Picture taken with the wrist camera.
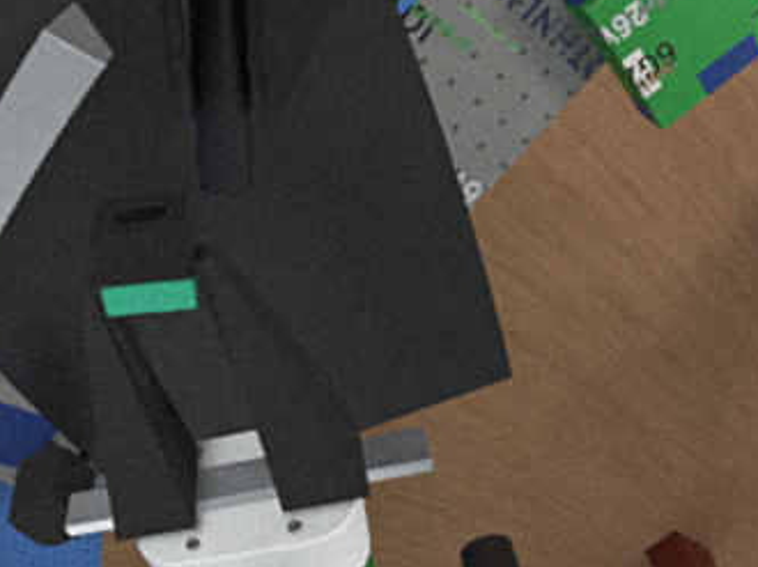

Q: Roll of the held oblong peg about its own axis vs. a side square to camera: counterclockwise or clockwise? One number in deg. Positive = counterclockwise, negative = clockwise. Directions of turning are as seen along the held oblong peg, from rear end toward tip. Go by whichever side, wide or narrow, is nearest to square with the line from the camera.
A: -24
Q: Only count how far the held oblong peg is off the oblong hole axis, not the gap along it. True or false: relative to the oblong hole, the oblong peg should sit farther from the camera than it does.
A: True
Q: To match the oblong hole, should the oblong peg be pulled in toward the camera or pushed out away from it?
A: Pushed out
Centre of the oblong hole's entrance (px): (140, 212)
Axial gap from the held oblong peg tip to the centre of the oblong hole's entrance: 1.2 cm
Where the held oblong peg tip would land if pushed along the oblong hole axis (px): (230, 239)
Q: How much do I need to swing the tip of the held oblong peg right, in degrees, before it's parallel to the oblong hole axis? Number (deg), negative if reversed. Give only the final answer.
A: +2
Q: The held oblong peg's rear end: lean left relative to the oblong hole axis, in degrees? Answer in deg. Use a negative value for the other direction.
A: -2
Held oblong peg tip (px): (226, 188)
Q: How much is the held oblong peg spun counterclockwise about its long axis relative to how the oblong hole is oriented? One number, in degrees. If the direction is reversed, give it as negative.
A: -22
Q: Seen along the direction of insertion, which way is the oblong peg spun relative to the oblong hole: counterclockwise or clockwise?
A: It's spun clockwise.
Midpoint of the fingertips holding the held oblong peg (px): (222, 105)
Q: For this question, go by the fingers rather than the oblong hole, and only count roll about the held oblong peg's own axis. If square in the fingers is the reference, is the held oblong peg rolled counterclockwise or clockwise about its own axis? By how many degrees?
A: 22° clockwise
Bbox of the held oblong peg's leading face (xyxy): [202, 182, 250, 196]
